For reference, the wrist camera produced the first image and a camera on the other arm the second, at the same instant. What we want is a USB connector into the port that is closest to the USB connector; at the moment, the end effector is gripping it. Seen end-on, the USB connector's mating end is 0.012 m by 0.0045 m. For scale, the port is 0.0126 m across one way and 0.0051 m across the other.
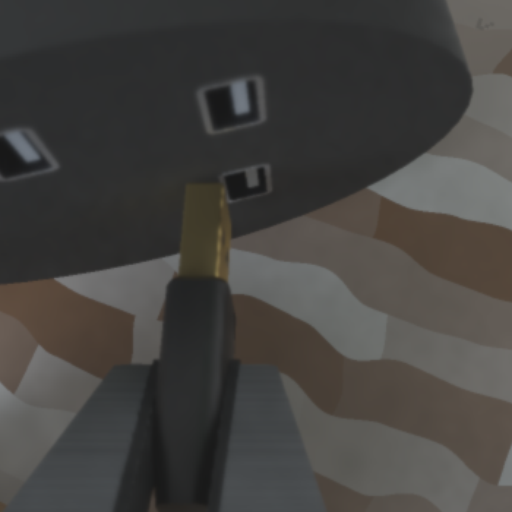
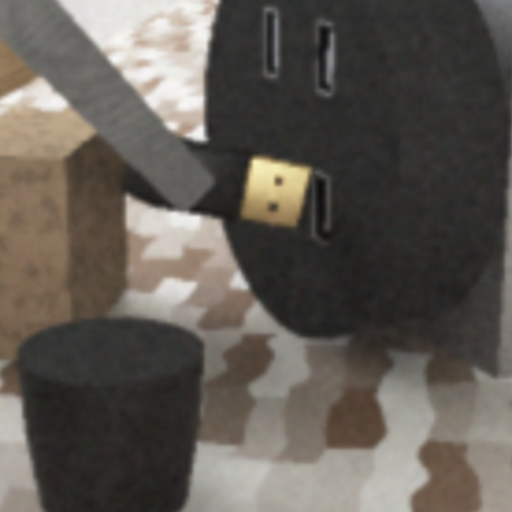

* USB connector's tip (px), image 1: (209, 204)
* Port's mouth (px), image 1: (246, 184)
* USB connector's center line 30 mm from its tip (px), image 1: (190, 463)
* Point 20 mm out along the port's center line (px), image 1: (282, 345)
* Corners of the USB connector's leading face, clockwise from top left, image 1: (186, 181), (224, 181), (231, 226), (196, 226)
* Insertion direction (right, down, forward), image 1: [-0.24, -0.89, 0.40]
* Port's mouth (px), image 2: (321, 207)
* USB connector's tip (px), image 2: (300, 195)
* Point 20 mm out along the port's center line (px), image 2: (229, 220)
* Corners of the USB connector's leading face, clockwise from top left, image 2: (304, 164), (310, 168), (296, 227), (291, 222)
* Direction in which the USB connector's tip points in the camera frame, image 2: [0.95, 0.16, 0.28]
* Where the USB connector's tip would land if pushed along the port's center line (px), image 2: (309, 194)
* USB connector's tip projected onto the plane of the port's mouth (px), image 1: (206, 190)

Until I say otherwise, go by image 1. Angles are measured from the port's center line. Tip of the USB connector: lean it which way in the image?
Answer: Left

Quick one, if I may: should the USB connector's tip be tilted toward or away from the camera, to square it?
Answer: Toward

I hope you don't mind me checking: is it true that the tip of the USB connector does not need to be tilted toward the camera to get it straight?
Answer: No

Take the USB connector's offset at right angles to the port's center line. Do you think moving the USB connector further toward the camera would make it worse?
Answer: Yes

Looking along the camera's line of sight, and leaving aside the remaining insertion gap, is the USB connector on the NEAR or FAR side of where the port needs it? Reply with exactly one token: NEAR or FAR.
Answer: NEAR

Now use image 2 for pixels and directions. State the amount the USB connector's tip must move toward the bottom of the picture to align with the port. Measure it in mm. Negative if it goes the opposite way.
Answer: +2.8

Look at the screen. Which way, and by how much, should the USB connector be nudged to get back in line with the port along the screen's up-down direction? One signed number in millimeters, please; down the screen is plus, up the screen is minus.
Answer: +2.8 mm
